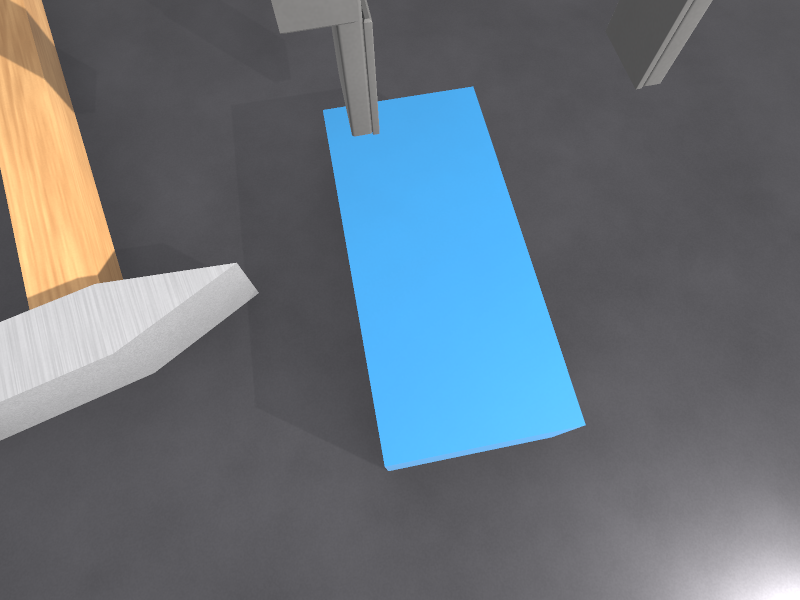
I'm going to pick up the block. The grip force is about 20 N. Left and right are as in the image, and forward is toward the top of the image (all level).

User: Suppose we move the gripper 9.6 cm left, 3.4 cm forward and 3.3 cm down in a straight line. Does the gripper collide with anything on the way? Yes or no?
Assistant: No
